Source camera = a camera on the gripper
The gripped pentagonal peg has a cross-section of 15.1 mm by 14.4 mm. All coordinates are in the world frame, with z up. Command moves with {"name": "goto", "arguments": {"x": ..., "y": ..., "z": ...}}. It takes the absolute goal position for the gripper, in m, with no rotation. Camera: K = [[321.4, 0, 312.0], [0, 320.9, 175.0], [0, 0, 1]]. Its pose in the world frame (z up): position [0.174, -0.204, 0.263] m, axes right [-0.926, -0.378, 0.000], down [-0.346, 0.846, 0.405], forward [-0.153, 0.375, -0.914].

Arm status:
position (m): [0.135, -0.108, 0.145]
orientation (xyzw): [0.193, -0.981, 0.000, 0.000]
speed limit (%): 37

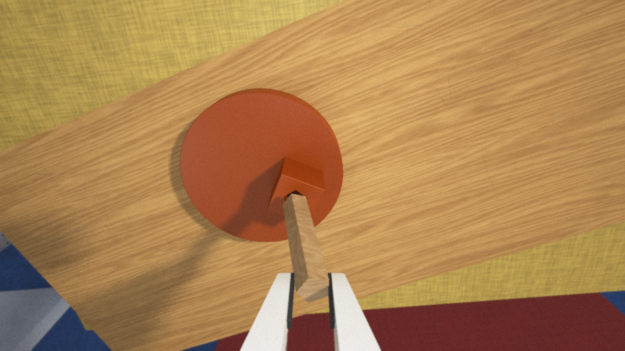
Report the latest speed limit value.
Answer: 37%

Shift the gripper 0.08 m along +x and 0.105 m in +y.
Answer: {"name": "goto", "arguments": {"x": 0.215, "y": -0.003, "z": 0.145}}

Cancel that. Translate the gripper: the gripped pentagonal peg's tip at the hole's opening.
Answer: {"name": "goto", "arguments": {"x": 0.134, "y": -0.104, "z": 0.135}}
